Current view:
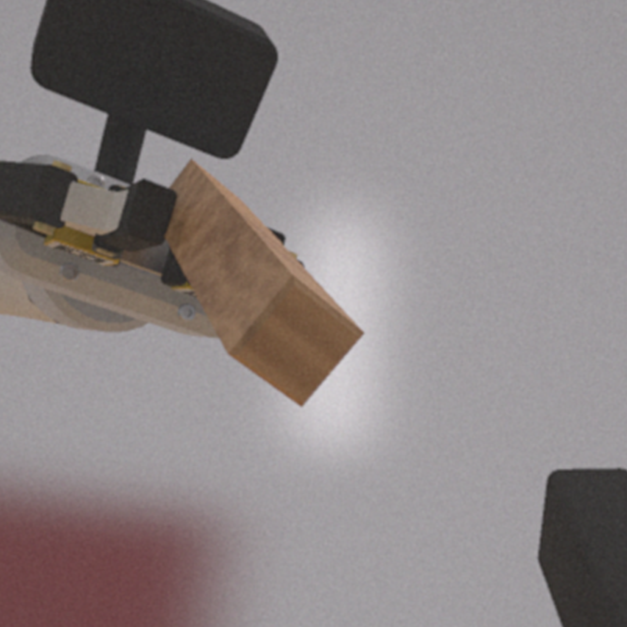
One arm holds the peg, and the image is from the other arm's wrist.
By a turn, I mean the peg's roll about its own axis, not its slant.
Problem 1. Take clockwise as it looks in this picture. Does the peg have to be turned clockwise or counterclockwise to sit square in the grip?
counterclockwise
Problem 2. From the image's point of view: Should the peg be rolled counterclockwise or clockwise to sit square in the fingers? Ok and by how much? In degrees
counterclockwise, 17°
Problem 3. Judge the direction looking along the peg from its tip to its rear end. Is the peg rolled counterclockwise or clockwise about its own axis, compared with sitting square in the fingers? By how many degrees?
clockwise, 17°
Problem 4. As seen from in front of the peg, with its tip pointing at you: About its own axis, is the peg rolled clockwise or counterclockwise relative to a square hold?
clockwise
